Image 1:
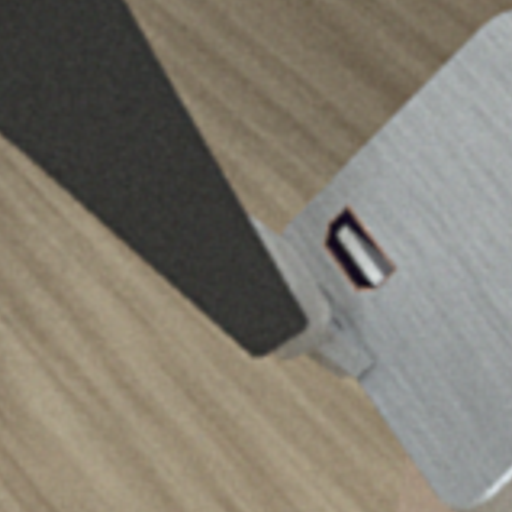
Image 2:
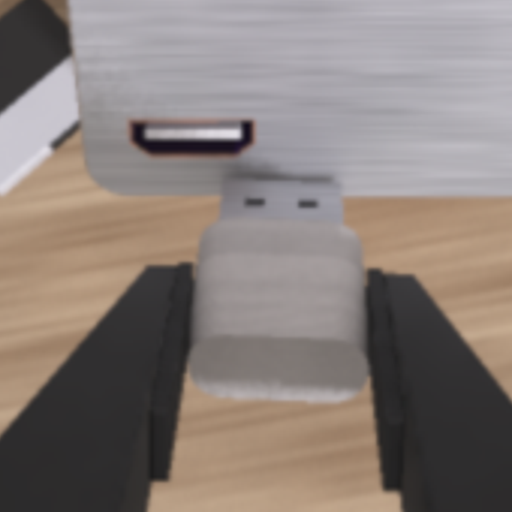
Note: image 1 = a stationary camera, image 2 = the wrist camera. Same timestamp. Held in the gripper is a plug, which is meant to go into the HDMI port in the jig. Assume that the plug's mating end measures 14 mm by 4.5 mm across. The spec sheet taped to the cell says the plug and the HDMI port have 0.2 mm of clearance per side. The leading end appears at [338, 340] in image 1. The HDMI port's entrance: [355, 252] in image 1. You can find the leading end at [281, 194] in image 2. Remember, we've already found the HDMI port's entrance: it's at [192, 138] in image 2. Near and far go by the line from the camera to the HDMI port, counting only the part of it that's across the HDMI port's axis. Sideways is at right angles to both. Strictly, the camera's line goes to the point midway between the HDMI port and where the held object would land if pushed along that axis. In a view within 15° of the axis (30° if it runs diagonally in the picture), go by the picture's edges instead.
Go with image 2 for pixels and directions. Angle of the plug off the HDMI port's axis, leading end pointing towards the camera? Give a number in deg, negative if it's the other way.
0
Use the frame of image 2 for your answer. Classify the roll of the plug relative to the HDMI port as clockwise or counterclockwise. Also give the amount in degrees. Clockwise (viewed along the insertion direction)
Clockwise, 2°
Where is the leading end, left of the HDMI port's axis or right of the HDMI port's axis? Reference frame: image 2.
Right
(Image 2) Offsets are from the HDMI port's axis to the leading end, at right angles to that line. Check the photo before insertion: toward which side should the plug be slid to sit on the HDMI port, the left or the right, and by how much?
The left, 11.1 mm
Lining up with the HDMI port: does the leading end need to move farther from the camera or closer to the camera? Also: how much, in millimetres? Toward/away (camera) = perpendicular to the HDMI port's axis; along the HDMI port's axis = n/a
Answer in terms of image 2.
Closer, 6.3 mm
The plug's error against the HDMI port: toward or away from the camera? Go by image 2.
Away
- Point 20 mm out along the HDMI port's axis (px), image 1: [242, 166]
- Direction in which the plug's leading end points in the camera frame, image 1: [0.76, 0.49, 0.44]
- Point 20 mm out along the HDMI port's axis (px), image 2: [175, 256]
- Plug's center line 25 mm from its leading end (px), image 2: [278, 358]
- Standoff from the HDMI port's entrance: 1.0 mm
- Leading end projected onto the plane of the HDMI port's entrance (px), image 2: [281, 189]
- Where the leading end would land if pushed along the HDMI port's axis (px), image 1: [344, 344]
